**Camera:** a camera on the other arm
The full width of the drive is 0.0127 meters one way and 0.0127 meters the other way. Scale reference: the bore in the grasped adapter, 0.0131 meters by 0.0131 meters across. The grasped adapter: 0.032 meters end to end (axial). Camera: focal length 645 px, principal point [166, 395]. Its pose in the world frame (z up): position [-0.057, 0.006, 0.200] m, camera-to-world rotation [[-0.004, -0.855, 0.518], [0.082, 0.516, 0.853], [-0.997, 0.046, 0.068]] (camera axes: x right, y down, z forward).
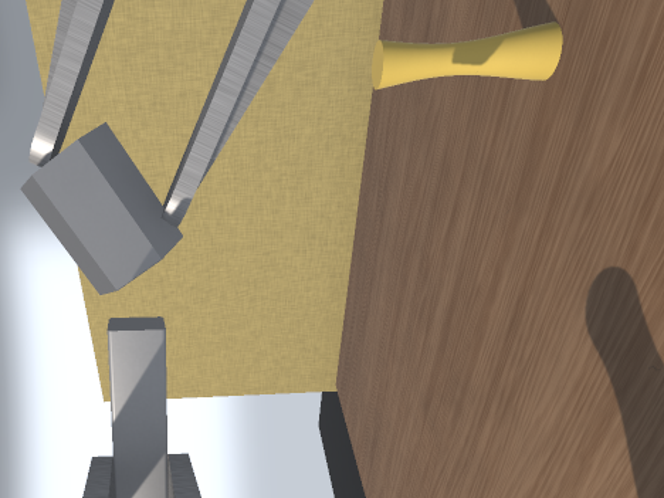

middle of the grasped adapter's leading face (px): [141, 266]
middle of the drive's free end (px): [136, 323]
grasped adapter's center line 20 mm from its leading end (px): [93, 200]
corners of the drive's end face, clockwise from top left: [109, 317], [163, 316], [166, 329], [107, 331]
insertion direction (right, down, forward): [0.01, 0.94, 0.34]
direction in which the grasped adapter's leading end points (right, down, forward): [0.57, 0.76, 0.30]
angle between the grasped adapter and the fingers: 59°
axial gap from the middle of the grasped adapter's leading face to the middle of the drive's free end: 9.1 mm
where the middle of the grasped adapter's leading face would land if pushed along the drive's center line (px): [142, 302]
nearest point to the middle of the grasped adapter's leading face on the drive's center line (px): [135, 283]
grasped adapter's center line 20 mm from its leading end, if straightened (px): [139, 184]
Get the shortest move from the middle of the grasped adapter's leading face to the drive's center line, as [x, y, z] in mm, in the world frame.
[-18.6, -15.1, -0.6]
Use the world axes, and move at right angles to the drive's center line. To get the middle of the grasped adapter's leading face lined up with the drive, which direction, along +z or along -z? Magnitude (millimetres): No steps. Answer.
0.6 mm -z
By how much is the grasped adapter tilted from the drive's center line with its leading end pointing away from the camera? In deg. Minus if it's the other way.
0
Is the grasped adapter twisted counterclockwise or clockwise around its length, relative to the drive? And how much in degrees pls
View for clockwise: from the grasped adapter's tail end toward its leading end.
26° counterclockwise
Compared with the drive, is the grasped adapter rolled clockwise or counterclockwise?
counterclockwise
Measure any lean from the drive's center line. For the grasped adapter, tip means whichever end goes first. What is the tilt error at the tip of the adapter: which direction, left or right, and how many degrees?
Right, 34°
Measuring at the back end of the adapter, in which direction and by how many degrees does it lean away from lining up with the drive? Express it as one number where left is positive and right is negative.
+34°
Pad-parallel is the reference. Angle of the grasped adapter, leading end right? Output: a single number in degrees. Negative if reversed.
59
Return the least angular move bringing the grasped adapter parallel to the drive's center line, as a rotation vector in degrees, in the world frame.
[27, 21, 3]
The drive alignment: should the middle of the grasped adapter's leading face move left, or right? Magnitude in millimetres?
1.6 mm left
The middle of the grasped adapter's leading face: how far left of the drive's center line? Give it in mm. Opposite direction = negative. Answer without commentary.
-1.6
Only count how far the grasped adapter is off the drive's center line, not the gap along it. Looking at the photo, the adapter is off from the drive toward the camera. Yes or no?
No
